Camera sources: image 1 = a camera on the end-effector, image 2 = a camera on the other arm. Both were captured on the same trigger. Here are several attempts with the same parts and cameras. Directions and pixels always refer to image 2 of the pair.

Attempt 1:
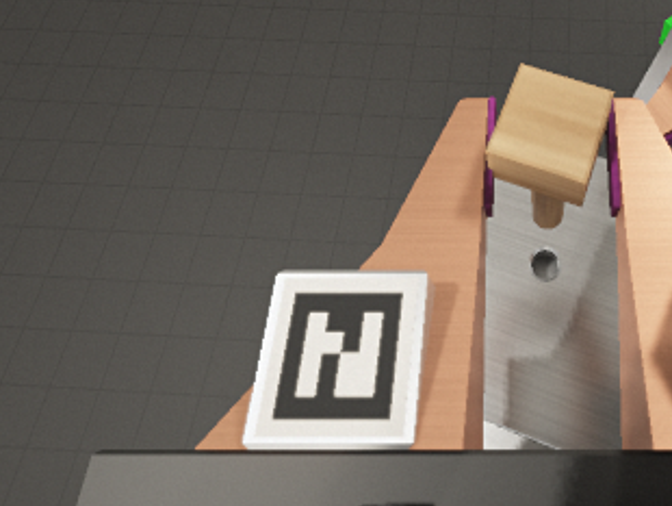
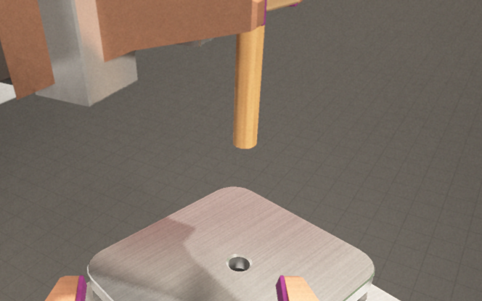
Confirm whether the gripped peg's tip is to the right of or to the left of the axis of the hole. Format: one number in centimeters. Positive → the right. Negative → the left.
-0.01

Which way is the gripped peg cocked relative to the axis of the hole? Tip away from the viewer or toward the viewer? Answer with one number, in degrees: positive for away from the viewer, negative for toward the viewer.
0

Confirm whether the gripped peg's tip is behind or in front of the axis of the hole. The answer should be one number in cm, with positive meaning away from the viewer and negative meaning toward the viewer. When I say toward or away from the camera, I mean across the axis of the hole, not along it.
0.00
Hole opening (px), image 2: [239, 262]
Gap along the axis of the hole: 4.17 cm

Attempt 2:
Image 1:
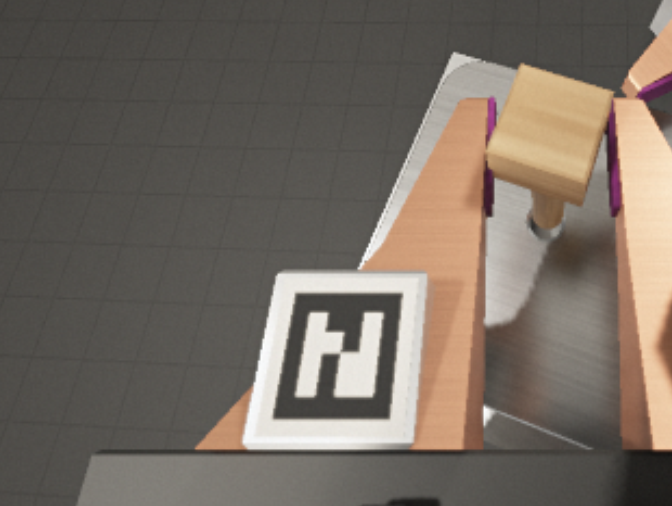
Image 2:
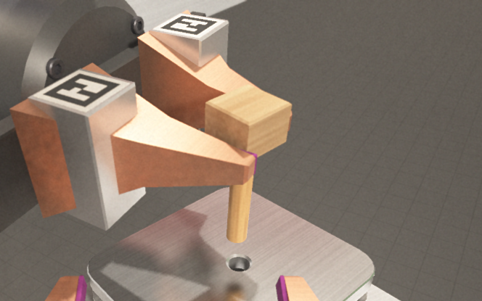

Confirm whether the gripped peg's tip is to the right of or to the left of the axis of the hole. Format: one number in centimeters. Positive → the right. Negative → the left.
-0.12

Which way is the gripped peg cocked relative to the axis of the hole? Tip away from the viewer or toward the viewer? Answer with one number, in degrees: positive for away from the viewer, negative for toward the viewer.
5

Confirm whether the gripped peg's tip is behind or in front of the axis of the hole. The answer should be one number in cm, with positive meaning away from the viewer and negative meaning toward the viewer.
-0.05
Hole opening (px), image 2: [239, 262]
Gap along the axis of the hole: 1.09 cm

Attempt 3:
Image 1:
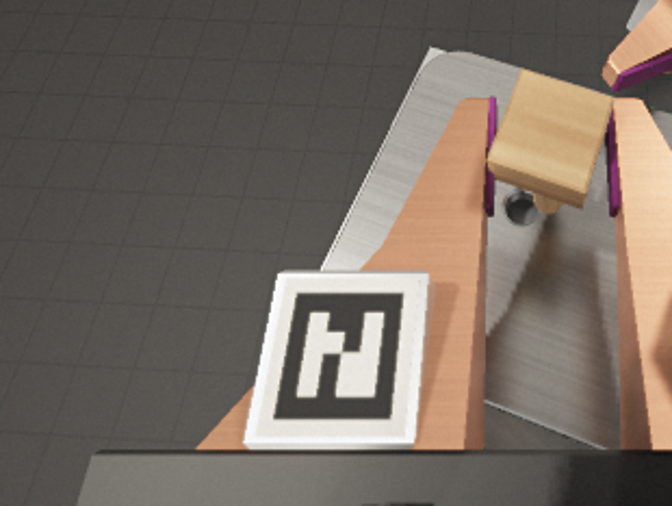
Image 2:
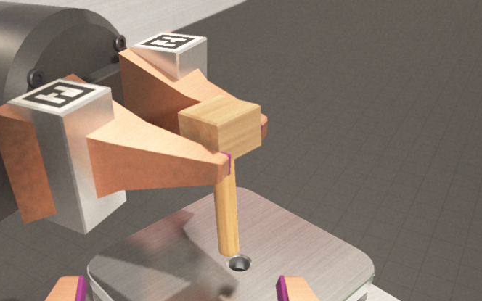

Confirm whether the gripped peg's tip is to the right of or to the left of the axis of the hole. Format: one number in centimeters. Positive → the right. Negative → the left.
-0.32

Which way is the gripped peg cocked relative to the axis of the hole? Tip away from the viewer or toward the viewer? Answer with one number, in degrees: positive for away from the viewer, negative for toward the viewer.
-2

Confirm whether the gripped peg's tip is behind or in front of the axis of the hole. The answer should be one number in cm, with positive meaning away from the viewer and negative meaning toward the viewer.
-0.46
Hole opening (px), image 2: [239, 262]
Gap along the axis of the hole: 0.87 cm

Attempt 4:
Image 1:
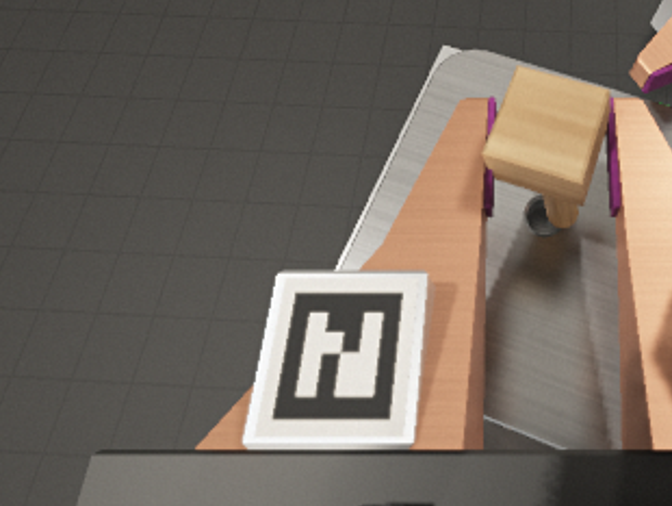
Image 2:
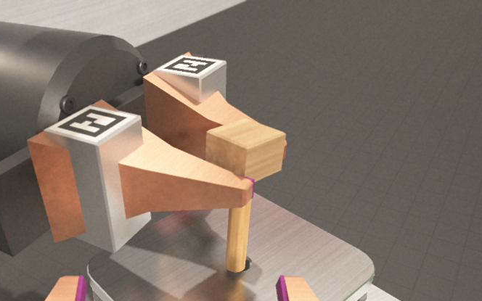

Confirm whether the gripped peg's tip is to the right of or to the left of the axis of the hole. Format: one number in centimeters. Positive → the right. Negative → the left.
-0.12

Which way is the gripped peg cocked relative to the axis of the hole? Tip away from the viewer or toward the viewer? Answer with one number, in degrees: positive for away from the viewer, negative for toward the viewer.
-4

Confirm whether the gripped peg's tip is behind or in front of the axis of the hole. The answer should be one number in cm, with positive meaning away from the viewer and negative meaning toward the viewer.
-0.33
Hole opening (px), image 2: [239, 262]
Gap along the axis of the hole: 0.12 cm
